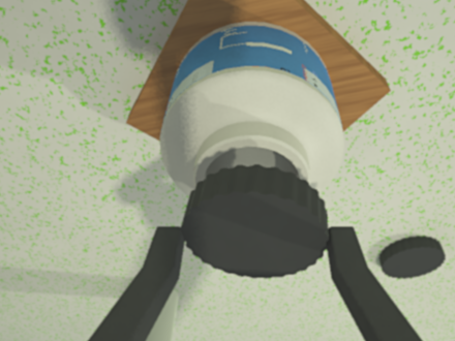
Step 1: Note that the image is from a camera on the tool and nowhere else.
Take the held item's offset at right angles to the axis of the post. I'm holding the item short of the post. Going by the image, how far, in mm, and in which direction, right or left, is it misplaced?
2 mm, right
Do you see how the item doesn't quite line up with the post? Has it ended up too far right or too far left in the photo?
It's ended up too far right.
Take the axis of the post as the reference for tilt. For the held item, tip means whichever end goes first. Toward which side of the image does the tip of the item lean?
Right
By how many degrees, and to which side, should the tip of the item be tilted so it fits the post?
5° to the left
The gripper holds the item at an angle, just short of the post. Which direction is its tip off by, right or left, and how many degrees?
Right, 5 degrees
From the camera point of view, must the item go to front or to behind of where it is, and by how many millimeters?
To behind, 1 mm
